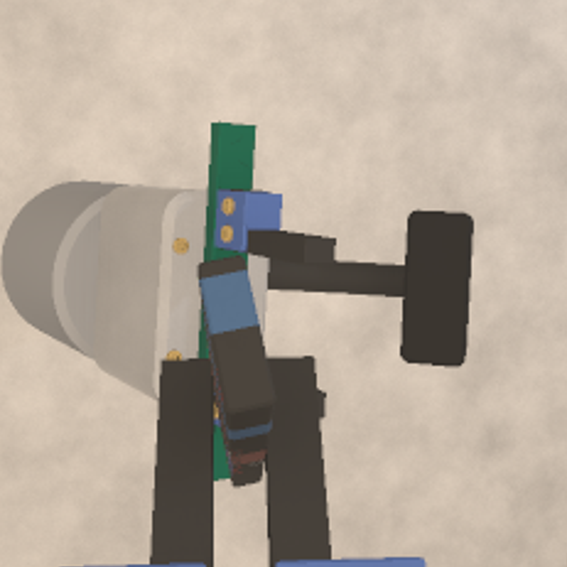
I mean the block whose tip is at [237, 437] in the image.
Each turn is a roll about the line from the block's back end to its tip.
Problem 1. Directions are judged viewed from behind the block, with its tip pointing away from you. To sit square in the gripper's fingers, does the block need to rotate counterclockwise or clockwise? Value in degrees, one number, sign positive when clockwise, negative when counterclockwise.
11
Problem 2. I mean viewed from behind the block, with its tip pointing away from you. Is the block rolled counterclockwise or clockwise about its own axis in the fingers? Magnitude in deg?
counterclockwise, 11 degrees
